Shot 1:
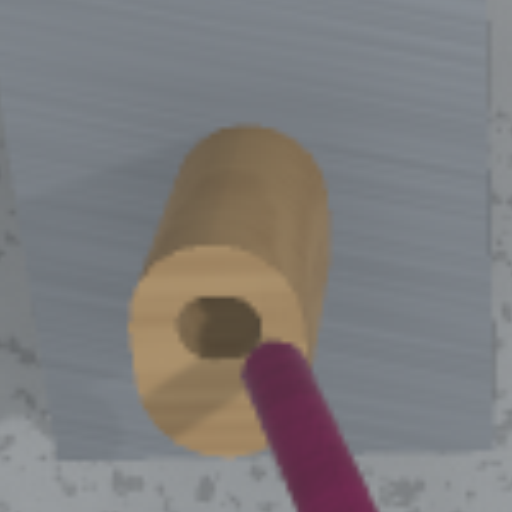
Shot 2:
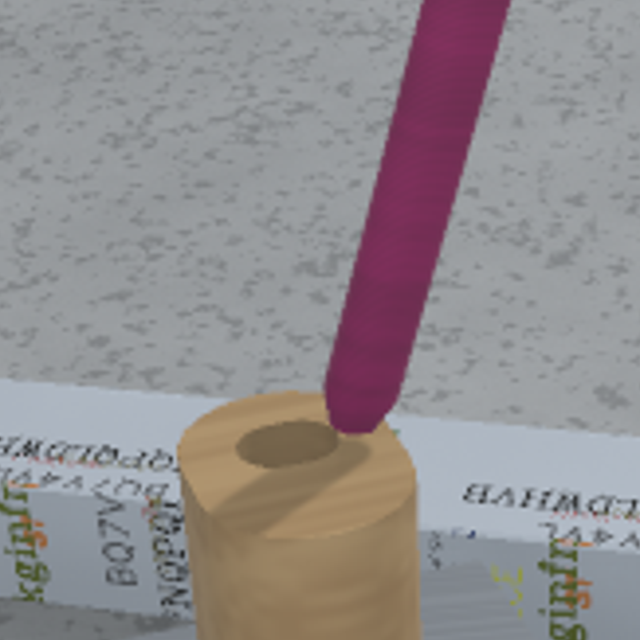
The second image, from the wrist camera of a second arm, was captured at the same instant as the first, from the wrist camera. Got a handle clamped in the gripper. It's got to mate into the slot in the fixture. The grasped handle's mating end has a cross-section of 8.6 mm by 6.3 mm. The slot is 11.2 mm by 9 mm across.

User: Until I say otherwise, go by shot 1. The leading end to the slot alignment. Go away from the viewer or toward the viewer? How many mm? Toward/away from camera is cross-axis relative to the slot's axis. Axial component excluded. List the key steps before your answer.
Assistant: Shot 1: leading end at (267, 355), slot at (219, 328)
Shot 2: leading end at (351, 425), slot at (287, 443)
Let g be the gap along the axis, d the offset away from shot 1's camera, and s the offset to the right in shot 1
s ≈ 6.9 mm
In shot 1 it looks 1.7 mm out along the axis: 0.43 g + 0.9 d - 0.03 s = 1.7
In shot 2 it looks 1.4 mm out along the axis: 0.86 g - 0.51 d - 0.02 s = 1.4
Solving: g = 2.4 mm, d = 1.0 mm
=> toward, 1.0 mm
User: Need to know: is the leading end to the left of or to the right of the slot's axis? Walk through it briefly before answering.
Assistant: Leading end at (267, 355), slot at (219, 328)
Gap along the axis ≈ 2.4 mm
Pushed straight in, it lands at (269, 348)
Its miss has a component of 53.2 px to the right
Scale that way ≈ 7.65 px/mm
Offset = 53.2 / 7.65 = 7.0 mm
=> right
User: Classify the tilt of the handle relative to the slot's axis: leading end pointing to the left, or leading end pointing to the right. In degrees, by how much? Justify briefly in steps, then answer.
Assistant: Leading end at (267, 355)
30 mm back along its center line: (316, 466)
If it were straight, that would be at (244, 464)
The difference has a component of 70.7 px to the right
At about 8.44 px/mm, that's 70.7 / 8.44 = 8.4 mm
Its rear end leans asin(8.4 / 30) = 16° that way, so its leading end points to the left
=> left, 16°
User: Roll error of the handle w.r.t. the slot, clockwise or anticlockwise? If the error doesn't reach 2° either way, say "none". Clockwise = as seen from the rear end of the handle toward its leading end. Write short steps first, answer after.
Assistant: Across its leading end, its midline runs from (249, 363) to (285, 348)
Matched to the slot, that would run from (248, 358) to (287, 352)
So it's rolled about 15° anticlockwise
=> anticlockwise
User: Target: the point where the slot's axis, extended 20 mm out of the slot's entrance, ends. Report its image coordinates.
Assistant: (201, 396)
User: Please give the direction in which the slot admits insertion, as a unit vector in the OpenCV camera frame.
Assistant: [0.05, -0.58, 0.82]
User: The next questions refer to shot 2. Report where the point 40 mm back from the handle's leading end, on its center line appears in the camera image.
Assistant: (451, 57)
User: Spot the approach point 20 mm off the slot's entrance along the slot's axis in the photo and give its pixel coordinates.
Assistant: (275, 272)
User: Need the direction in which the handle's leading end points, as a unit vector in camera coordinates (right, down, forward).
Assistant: [-0.22, 0.78, 0.59]
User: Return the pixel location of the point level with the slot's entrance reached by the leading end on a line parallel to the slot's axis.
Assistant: (352, 445)
